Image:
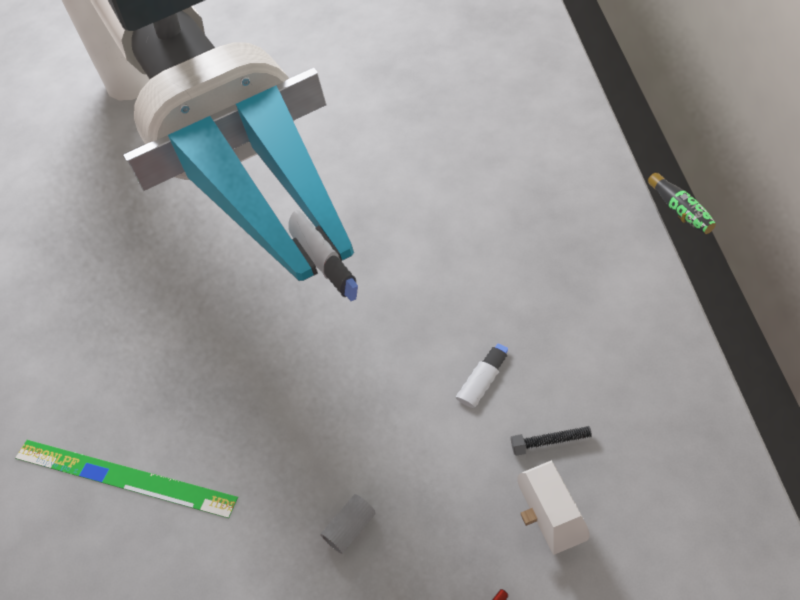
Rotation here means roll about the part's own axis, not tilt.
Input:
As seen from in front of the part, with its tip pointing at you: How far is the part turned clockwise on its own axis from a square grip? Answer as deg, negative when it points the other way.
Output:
+17.5
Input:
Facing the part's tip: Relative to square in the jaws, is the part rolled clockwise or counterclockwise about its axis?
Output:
Clockwise
